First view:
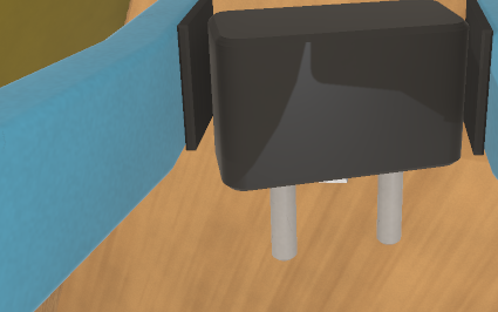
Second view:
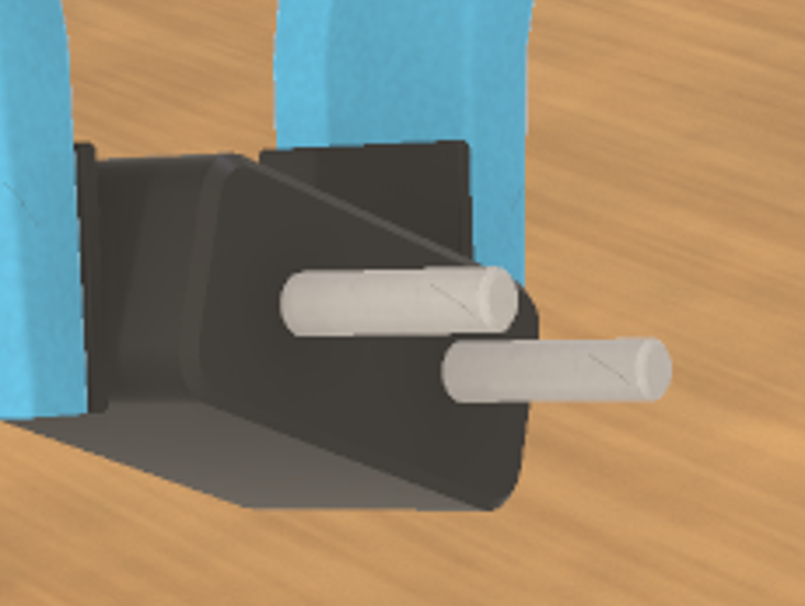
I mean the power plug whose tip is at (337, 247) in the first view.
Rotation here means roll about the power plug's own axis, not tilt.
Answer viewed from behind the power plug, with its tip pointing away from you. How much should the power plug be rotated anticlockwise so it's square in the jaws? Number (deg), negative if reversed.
-17

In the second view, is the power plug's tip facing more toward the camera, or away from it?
toward
